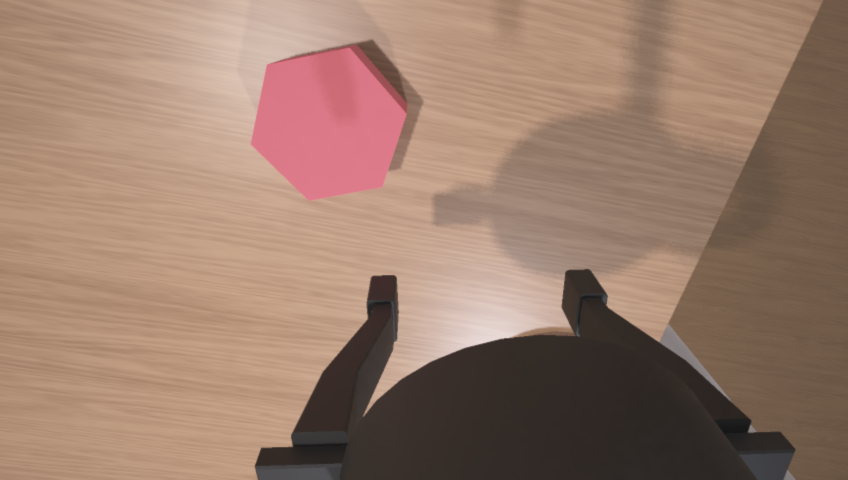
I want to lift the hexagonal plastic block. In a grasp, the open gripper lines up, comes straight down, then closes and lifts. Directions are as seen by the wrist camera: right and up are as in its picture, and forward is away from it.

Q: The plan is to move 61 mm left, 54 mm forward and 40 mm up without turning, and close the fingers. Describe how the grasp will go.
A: A finger catches its edge, and pushes it aside.

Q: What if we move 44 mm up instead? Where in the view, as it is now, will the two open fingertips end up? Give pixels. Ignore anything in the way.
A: [397, 178] and [562, 173]

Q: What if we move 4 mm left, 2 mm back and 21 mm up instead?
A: [386, 239] and [553, 234]

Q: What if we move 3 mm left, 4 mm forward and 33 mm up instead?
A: [390, 208] and [551, 203]

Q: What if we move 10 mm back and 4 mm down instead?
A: [396, 309] and [570, 304]

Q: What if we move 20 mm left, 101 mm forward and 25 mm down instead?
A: [372, 318] and [478, 315]

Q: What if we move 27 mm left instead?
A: [325, 294] and [490, 289]

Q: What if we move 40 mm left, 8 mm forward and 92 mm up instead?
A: [297, 56] and [456, 51]

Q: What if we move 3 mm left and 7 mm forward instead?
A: [390, 292] and [549, 288]
